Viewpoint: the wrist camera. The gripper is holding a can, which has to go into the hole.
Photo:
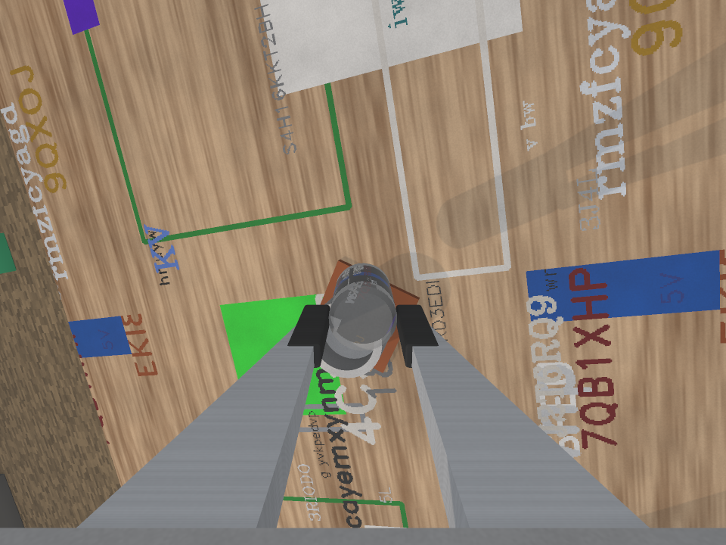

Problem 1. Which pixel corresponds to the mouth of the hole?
(343, 341)
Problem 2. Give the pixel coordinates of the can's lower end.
(362, 288)
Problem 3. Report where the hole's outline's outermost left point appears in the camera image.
(313, 338)
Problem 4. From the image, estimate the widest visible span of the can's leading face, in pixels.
46
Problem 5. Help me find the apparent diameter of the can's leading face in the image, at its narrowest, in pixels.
44
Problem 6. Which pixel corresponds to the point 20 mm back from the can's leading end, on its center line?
(362, 301)
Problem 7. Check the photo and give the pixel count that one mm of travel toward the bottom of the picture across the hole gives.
1.7
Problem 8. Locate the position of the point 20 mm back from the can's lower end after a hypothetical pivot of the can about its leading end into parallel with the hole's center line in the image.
(351, 300)
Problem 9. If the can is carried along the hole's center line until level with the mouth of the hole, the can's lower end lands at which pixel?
(367, 284)
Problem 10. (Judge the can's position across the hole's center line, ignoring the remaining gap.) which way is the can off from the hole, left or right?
right
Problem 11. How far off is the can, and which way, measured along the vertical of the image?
33 mm toward the top
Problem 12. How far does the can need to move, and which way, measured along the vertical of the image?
33 mm toward the bottom
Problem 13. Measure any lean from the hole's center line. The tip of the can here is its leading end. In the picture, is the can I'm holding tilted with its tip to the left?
Yes
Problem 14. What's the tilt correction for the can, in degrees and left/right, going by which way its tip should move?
14° right
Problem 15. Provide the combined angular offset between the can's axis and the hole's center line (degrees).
14
